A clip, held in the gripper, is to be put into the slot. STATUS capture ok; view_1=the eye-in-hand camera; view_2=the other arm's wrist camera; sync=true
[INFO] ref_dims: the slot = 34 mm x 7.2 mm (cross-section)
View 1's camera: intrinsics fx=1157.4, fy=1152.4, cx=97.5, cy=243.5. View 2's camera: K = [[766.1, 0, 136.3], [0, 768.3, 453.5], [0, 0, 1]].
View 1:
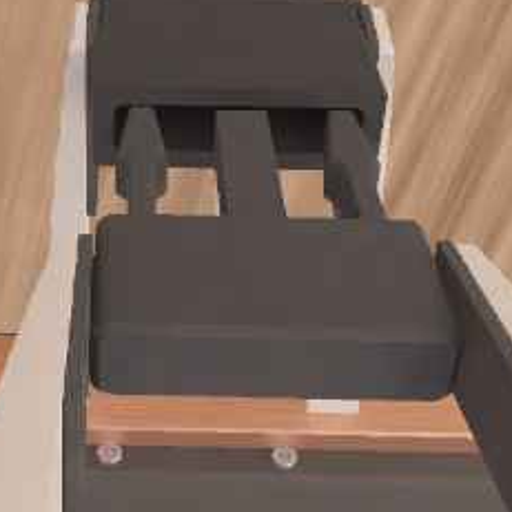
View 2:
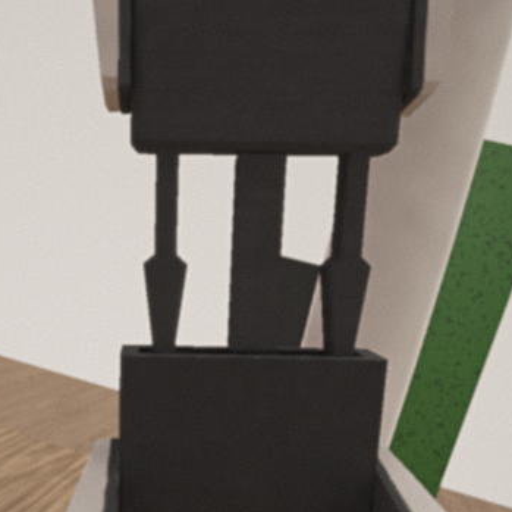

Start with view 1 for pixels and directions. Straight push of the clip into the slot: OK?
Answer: Yes. It's lined up and straight, so guide it straight in.
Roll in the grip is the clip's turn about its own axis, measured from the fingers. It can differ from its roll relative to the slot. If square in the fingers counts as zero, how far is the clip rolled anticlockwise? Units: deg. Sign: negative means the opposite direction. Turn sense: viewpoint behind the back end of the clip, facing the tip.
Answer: 0
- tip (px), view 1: (239, 130)
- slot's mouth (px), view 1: (237, 129)
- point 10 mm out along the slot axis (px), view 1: (243, 166)
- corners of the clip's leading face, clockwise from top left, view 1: (129, 106), (353, 110), (347, 153), (128, 149)
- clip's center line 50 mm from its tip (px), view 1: (274, 367)
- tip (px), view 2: (250, 350)
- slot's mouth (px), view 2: (248, 351)
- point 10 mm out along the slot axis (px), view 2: (252, 285)
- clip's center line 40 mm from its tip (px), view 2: (265, 63)
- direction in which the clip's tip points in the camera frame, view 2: [-0.01, 0.96, 0.26]
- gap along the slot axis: 0.0002 m
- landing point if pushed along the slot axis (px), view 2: (250, 351)
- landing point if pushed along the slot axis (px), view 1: (239, 129)
